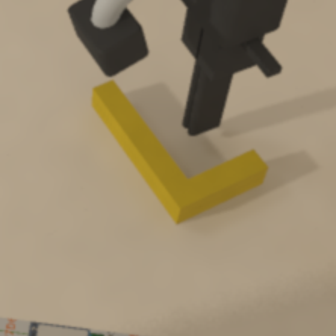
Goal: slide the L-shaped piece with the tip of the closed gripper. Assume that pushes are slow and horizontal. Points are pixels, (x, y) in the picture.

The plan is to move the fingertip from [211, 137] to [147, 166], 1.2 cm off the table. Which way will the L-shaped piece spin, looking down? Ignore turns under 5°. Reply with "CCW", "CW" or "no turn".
no turn
